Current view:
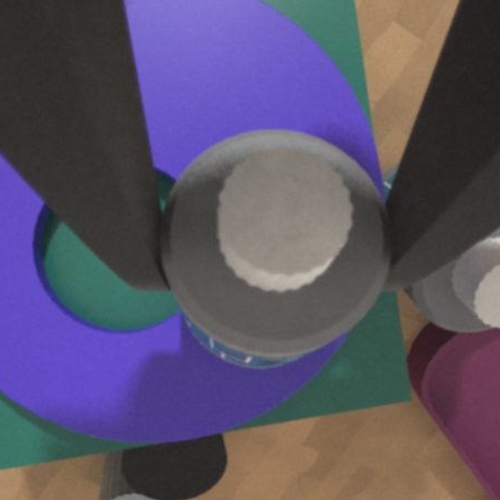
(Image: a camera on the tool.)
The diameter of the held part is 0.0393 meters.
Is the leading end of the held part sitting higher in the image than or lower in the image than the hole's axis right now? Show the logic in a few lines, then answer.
Leading end at [258, 287], hole at [121, 247]
Gap along the axis ≈ 6.2 mm
Pushed straight in, it lands at [256, 286]
Its miss has a component of 39.3 px down in the image
Scale that way ≈ 3.94 px/mm
Offset = 39.3 / 3.94 = 10.0 mm
Final answer: lower
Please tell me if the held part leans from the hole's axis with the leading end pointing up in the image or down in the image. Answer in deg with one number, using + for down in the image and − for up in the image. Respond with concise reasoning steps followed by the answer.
Leading end at [258, 287]
50 mm back along its center line: [279, 227]
If it were straight, that would be at [289, 302]
The difference has a component of 75.0 px up in the image
At about 6.3 px/mm, that's 75.0 / 6.3 = 11.9 mm
Its back end leans asin(11.9 / 50) = 14° that way, so its leading end points down in the image
Final answer: 14
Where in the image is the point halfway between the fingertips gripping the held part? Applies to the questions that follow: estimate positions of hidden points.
[267, 281]
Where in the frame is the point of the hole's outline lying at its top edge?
[120, 159]
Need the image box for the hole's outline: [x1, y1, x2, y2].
[32, 159, 208, 333]
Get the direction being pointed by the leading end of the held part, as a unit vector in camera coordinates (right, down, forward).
[-0.02, 0.21, 0.98]
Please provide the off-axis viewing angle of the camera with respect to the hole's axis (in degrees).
8
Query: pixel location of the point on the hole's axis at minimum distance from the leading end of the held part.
[117, 246]
